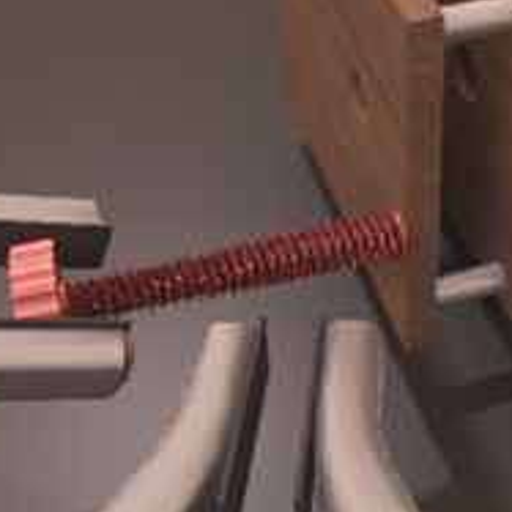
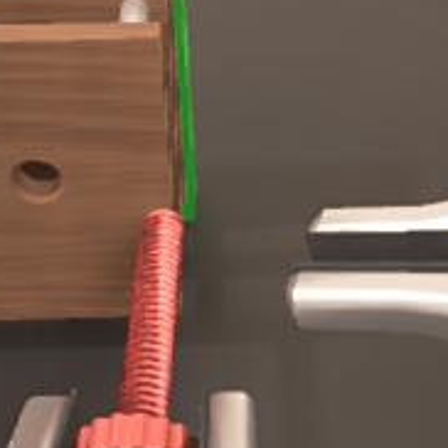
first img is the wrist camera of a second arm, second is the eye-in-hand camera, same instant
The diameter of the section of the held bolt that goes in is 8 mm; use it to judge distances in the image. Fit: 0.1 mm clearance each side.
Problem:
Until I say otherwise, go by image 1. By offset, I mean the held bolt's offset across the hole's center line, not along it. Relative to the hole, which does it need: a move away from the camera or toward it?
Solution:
away

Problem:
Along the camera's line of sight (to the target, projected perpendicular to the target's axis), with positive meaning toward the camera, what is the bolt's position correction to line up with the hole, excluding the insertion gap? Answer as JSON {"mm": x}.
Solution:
{"mm": -9.3}

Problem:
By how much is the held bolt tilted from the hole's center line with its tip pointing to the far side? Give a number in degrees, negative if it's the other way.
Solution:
-1

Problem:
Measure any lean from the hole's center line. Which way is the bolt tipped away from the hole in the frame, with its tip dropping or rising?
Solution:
dropping

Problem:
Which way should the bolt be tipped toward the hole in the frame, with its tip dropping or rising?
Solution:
rising
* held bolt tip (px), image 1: (400, 233)
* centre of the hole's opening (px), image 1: (356, 95)
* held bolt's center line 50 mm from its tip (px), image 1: (63, 306)
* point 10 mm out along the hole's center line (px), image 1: (297, 108)
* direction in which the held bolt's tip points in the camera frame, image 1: [0.95, -0.17, 0.27]
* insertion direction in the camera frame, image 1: [0.94, -0.20, 0.29]
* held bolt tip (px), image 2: (163, 224)
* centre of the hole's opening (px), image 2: (36, 182)
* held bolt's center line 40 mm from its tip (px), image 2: (144, 397)
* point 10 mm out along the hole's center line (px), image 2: (28, 219)
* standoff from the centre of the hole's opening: 0.3 mm
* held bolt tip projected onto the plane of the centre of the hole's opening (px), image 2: (163, 223)
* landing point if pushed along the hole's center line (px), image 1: (402, 232)
